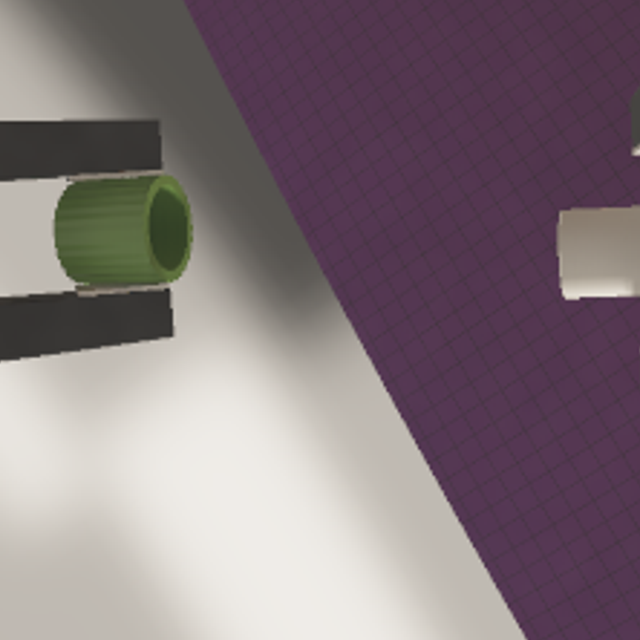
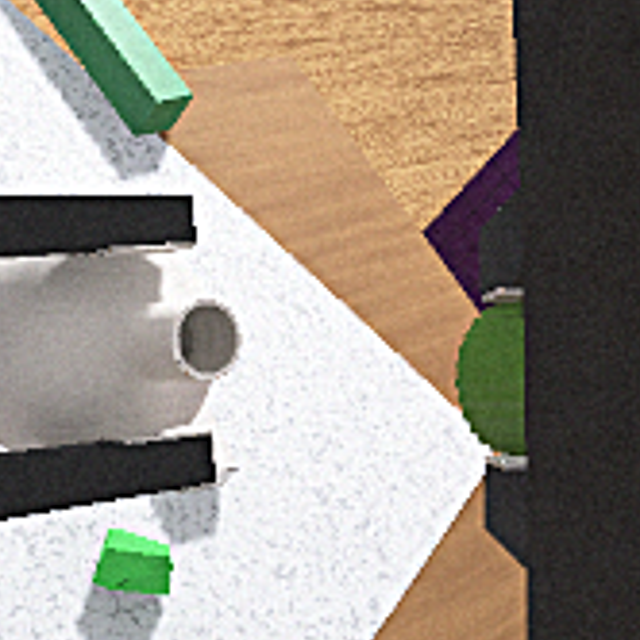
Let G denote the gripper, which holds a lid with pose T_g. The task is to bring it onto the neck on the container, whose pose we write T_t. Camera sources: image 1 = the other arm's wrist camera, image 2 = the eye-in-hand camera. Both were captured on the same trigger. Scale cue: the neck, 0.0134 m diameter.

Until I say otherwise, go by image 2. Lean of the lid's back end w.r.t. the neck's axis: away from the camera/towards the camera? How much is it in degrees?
0 degrees
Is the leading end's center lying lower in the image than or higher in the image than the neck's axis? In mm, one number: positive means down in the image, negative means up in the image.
7
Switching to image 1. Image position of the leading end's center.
(169, 228)
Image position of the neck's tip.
(562, 254)
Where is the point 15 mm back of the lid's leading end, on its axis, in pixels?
(94, 232)
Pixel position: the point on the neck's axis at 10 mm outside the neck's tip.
(498, 256)
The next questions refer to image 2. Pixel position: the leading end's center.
(511, 378)
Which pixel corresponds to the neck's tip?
(208, 339)
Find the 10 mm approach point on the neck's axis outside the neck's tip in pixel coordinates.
(244, 336)
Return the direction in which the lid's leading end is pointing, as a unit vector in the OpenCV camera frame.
[-0.58, 0.02, 0.82]
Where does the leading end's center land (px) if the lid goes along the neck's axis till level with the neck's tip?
(209, 383)
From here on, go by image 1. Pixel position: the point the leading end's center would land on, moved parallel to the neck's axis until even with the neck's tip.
(560, 208)
